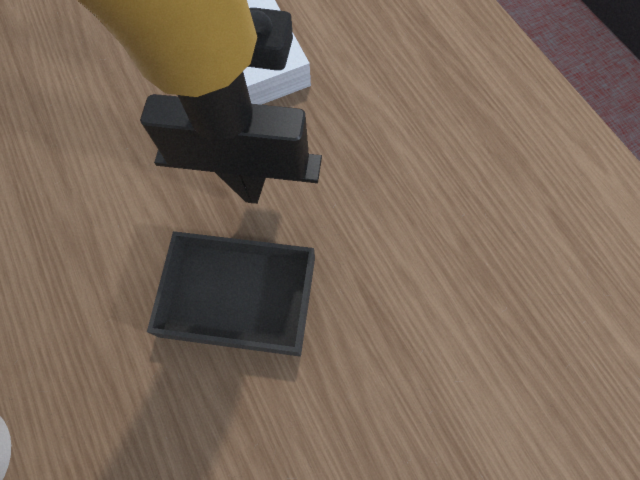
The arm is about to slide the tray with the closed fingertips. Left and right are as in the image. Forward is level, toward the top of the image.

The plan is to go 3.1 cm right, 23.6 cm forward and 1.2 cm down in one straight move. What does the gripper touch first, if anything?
The box
